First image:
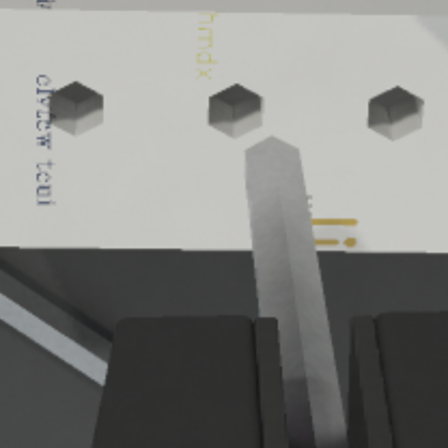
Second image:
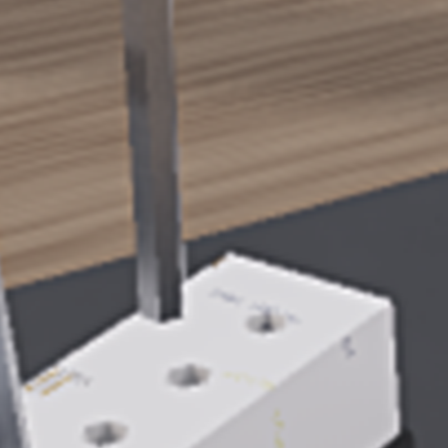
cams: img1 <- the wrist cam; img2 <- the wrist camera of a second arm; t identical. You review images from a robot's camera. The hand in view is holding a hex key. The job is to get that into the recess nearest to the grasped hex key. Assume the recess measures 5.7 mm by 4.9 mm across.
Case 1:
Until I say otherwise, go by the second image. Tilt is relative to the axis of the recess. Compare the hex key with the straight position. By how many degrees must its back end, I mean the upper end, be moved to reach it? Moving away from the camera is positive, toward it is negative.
+3°

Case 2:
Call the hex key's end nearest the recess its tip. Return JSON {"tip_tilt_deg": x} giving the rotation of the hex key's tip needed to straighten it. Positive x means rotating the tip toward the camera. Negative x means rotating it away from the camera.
{"tip_tilt_deg": 3}

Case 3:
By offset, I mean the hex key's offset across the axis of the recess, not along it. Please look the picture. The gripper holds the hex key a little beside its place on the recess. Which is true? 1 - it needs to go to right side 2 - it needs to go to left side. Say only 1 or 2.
1

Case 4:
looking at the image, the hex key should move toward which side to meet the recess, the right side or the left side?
the right side

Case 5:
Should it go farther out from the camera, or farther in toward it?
Farther out from the camera, 2.0 mm.

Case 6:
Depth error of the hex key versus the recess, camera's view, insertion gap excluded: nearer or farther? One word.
nearer

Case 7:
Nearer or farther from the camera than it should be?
nearer

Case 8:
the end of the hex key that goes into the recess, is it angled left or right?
left
